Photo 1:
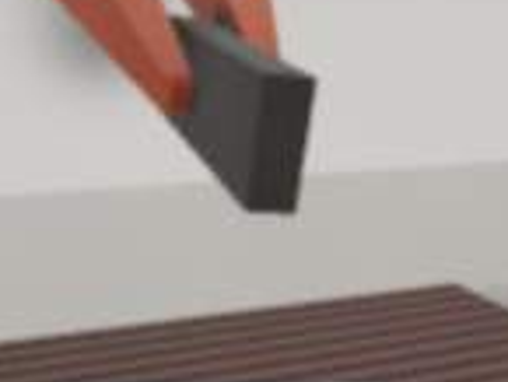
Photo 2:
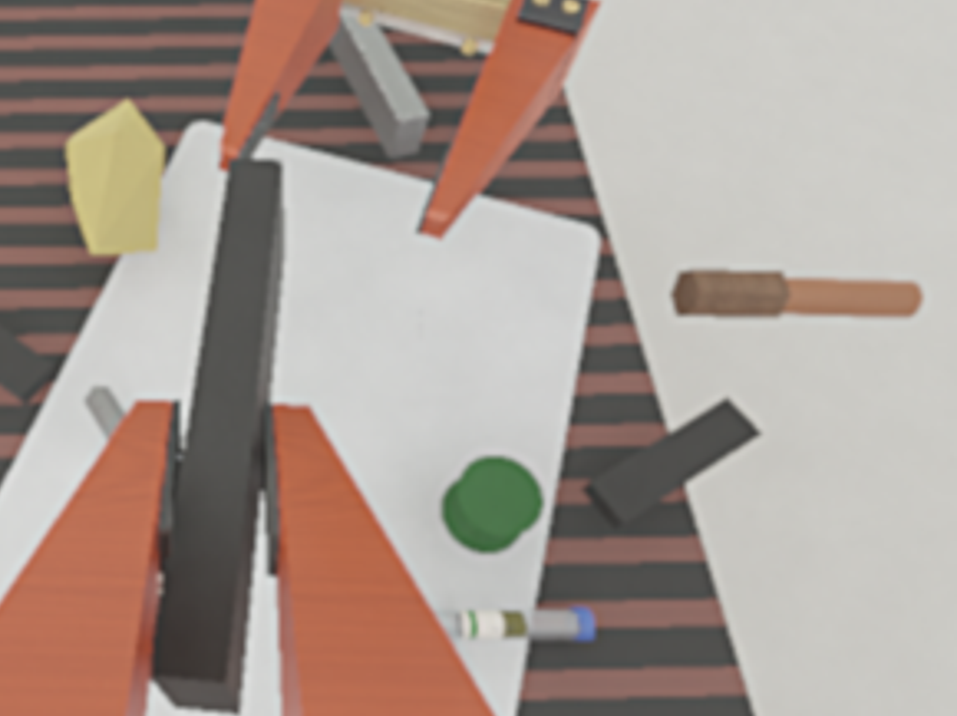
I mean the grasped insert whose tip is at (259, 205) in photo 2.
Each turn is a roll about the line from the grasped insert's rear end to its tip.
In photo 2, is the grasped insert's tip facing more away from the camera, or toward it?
Away

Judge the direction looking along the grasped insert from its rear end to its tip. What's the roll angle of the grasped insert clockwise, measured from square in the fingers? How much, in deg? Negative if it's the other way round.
-6

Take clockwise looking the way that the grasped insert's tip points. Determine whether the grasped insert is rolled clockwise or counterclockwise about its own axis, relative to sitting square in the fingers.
Counterclockwise
